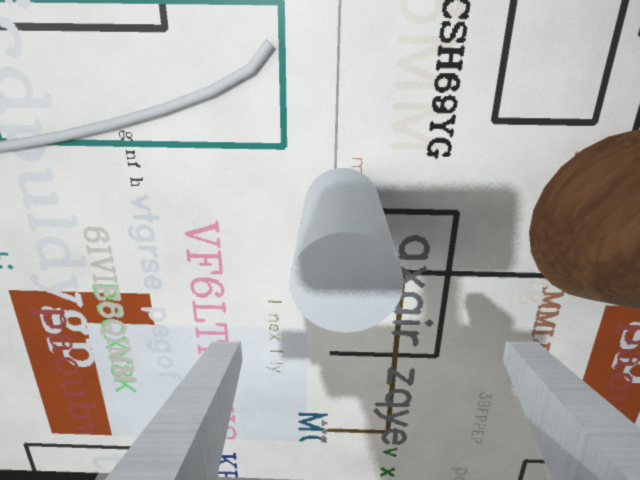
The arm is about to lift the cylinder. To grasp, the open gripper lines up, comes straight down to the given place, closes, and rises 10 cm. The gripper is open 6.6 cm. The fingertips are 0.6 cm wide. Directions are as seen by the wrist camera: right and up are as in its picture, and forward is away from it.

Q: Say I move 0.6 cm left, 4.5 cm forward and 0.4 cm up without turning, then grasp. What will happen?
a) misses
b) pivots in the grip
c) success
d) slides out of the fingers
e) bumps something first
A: d

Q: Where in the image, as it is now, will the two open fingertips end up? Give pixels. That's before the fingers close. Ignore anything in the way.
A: (247, 306) and (434, 306)

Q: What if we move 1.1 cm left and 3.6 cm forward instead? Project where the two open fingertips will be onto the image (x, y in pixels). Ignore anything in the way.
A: (228, 323) and (426, 322)

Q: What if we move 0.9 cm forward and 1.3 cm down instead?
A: (247, 387) and (490, 388)

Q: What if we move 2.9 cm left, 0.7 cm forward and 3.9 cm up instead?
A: (137, 199) and (382, 197)
